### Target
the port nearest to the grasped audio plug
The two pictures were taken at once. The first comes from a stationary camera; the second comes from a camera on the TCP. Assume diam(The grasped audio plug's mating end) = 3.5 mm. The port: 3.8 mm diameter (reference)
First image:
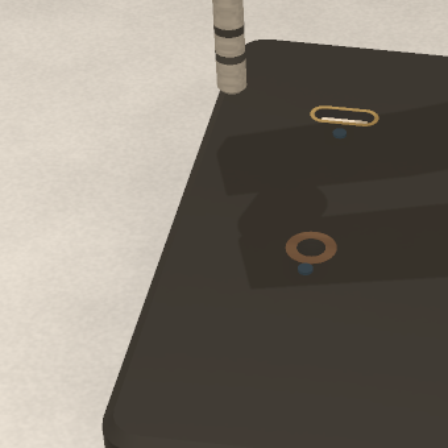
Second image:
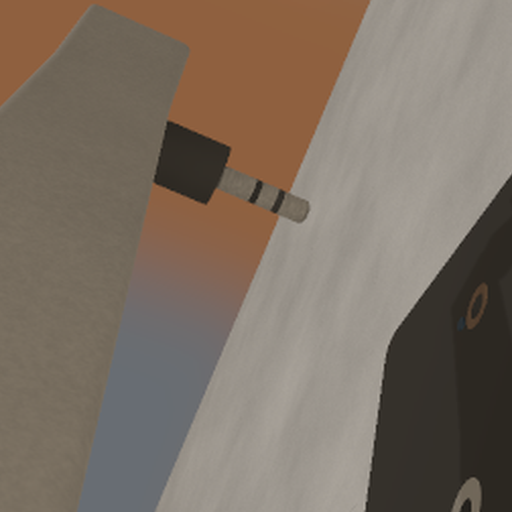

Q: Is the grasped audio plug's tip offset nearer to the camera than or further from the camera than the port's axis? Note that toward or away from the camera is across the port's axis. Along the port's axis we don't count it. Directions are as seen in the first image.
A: nearer
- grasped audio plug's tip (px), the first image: (232, 88)
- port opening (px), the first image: (311, 247)
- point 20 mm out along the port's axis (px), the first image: (309, 120)
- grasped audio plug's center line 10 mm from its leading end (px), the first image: (228, 12)
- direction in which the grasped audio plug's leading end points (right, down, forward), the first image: [-0.04, 0.76, 0.65]
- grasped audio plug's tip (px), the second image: (306, 213)
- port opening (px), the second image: (477, 306)
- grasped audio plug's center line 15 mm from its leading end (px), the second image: (211, 173)
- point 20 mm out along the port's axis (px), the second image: (346, 257)
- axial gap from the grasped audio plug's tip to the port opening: 26.0 mm
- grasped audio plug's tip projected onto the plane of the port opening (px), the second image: (468, 274)
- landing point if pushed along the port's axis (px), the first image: (240, 259)
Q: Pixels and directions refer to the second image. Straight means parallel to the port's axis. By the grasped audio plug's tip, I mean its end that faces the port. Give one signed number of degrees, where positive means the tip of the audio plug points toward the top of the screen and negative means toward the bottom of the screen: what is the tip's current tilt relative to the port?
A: -2
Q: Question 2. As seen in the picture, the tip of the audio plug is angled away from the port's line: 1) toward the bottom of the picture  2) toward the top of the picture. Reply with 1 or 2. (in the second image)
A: 1
